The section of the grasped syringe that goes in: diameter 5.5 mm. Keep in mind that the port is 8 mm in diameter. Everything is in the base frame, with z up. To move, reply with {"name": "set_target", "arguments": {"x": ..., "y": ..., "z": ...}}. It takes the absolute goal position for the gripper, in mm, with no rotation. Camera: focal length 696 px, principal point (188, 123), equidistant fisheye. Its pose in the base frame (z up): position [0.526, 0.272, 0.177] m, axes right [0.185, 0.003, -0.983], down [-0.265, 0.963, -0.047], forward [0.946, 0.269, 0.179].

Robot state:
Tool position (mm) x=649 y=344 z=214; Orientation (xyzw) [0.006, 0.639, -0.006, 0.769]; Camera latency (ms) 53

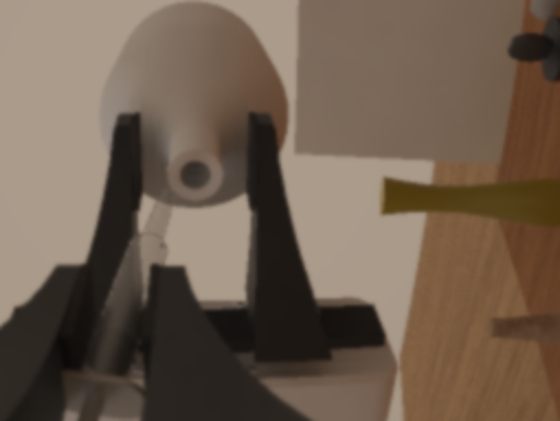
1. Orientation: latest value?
[0.006, 0.639, -0.006, 0.769]
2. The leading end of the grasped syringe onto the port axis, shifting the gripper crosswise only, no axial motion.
{"name": "set_target", "arguments": {"x": 650, "y": 339, "z": 207}}
